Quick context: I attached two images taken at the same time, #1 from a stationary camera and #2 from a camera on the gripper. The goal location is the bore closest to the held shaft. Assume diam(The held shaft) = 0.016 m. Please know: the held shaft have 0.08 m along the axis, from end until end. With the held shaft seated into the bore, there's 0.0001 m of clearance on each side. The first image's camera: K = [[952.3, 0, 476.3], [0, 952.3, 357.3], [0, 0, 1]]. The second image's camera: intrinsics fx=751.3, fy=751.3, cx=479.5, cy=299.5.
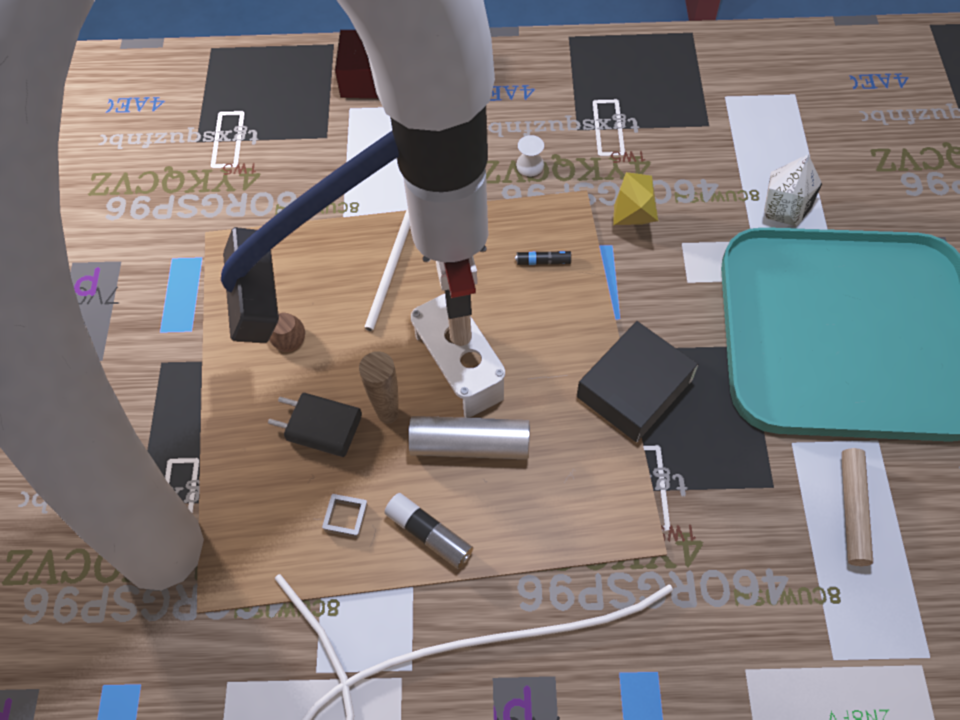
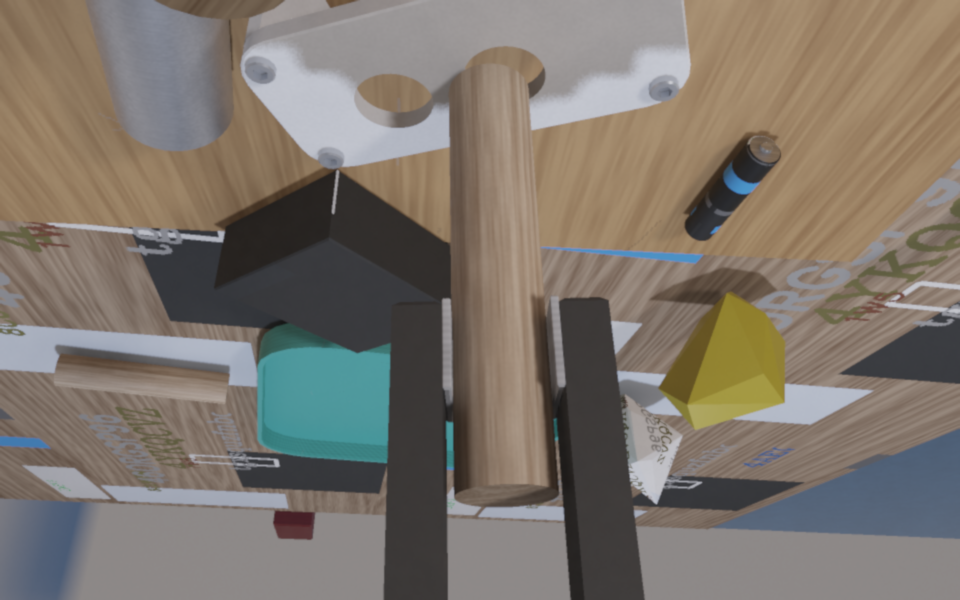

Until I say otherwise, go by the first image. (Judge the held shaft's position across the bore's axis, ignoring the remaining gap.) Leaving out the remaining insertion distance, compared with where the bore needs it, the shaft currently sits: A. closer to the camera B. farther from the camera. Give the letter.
A
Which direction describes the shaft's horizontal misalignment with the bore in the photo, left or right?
Right
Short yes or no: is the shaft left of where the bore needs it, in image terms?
No
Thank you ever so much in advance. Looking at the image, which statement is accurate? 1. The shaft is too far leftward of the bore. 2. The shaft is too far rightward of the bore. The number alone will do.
2
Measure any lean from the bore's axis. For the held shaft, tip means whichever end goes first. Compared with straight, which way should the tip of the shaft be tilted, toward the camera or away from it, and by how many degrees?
Away from the camera, 2°
